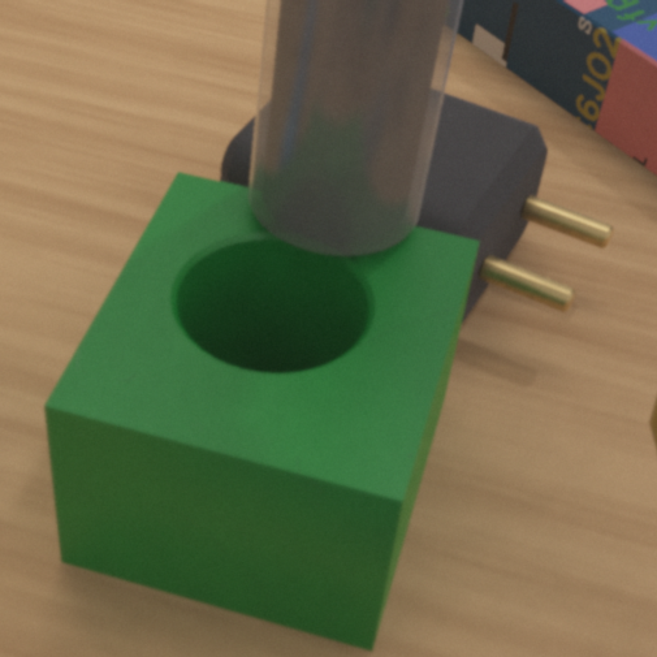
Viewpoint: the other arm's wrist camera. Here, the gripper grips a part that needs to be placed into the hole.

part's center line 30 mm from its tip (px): (359, 27)
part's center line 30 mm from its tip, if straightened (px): (352, 30)
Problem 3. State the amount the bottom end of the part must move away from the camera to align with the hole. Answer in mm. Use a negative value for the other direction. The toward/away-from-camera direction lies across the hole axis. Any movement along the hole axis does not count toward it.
-20.9
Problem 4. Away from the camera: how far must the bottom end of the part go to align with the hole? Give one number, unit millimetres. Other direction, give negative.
-20.9
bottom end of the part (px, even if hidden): (333, 205)
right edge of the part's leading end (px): (409, 213)
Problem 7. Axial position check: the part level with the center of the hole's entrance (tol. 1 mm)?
yes
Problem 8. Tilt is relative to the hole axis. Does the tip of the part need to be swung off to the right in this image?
Yes.
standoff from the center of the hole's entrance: 0.6 mm
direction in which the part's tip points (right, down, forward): [-0.08, 0.70, 0.71]
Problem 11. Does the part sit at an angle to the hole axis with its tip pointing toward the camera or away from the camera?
toward
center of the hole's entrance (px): (273, 299)
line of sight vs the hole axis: 47°
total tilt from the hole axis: 2°
